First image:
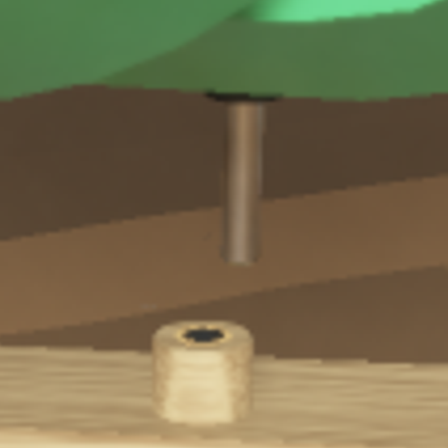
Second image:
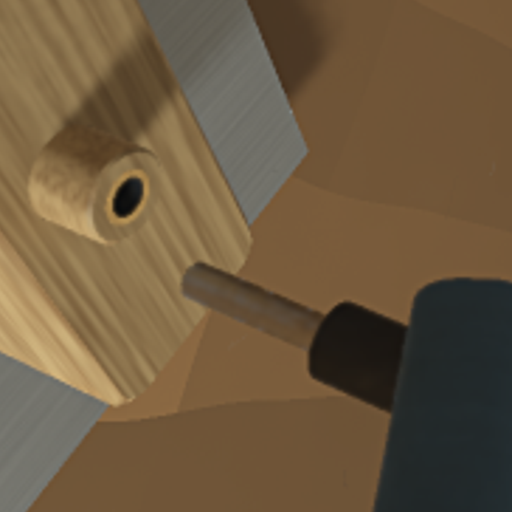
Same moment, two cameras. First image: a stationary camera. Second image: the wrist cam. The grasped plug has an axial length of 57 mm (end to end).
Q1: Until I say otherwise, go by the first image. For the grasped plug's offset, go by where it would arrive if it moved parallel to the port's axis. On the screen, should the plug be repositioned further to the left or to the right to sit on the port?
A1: It should be repositioned further to the left.

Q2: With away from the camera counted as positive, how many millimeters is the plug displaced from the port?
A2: -4.2 mm

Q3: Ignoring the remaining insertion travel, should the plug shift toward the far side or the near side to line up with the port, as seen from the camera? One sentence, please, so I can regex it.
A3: It should shift toward the far side.

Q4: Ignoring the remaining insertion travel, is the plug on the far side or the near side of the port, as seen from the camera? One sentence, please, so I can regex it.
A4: It is on the near side.
